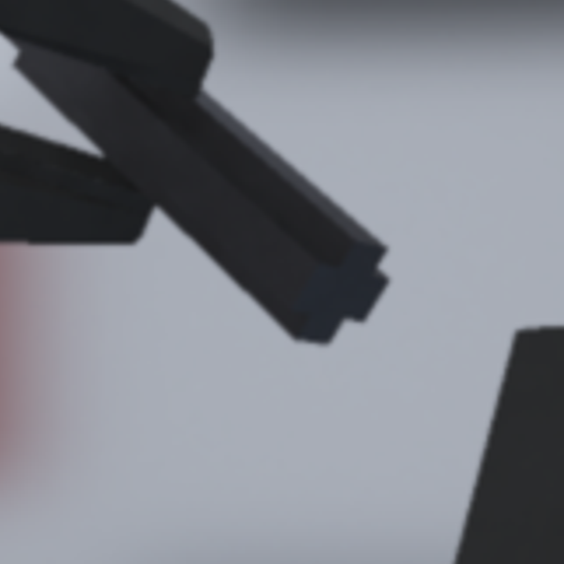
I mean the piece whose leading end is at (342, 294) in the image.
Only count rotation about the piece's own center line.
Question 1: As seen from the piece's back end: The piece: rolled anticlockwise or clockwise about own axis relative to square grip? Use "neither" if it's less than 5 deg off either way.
anticlockwise

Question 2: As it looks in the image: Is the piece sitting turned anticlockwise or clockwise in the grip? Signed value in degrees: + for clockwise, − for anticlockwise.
11

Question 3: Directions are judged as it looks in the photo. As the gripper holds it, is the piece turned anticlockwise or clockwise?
clockwise
